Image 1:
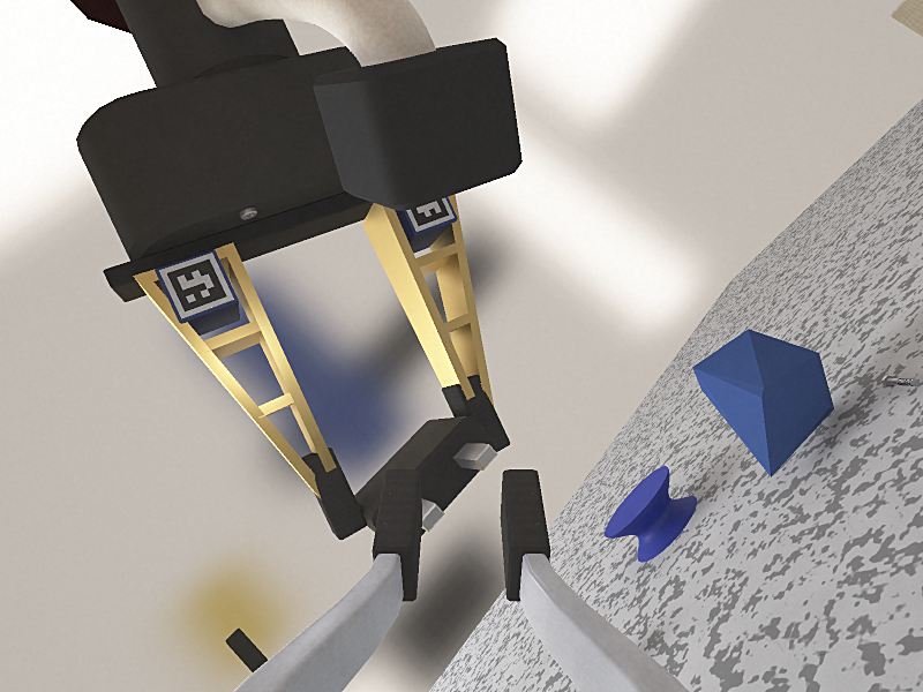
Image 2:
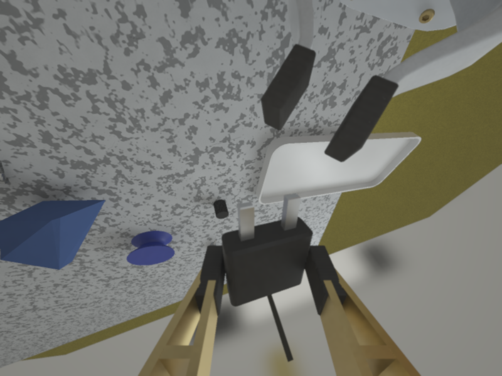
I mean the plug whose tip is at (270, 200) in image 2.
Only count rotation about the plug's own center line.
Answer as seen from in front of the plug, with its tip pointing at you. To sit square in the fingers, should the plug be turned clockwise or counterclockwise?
clockwise
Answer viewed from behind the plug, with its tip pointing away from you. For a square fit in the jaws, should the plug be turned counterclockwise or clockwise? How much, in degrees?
18° counterclockwise
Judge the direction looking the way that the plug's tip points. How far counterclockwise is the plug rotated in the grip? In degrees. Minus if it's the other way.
-18
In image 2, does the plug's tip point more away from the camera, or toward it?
toward
